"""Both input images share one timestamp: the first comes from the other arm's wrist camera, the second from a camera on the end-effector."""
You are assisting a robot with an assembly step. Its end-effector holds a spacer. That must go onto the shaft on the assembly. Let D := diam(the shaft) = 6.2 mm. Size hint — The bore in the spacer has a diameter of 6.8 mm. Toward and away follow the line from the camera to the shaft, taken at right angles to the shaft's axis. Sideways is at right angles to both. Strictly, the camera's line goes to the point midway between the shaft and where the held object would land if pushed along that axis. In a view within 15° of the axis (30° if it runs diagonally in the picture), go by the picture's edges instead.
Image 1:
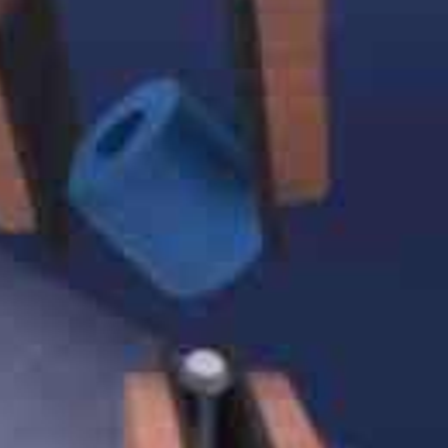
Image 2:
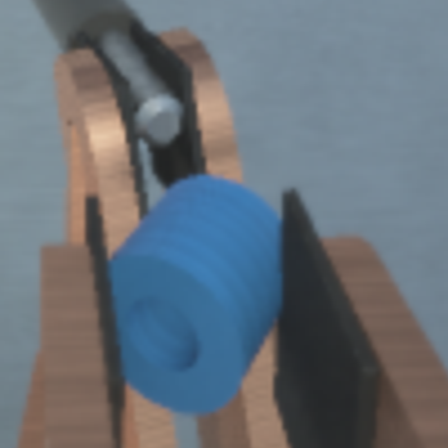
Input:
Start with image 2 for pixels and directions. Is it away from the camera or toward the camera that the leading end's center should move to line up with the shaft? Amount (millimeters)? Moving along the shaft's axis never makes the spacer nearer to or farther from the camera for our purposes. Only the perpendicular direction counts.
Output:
3 mm toward
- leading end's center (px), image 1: (218, 235)
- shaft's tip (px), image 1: (205, 363)
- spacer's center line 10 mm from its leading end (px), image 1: (150, 167)
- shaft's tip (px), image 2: (163, 126)
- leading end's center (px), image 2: (225, 244)
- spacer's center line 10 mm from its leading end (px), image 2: (183, 304)
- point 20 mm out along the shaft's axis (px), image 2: (229, 220)
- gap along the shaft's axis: 19 mm
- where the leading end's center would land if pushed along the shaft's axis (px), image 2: (165, 154)
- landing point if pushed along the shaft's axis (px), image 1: (208, 386)
